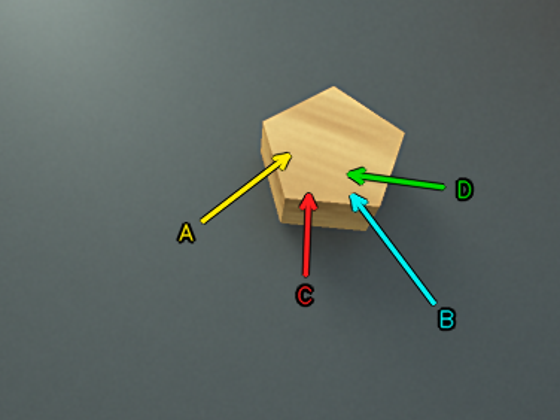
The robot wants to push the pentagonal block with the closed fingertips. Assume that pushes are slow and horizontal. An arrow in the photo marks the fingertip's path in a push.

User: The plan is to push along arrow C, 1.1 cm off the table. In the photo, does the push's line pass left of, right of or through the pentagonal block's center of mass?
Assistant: Left of it

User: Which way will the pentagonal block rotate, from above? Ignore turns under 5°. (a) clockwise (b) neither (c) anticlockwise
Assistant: a
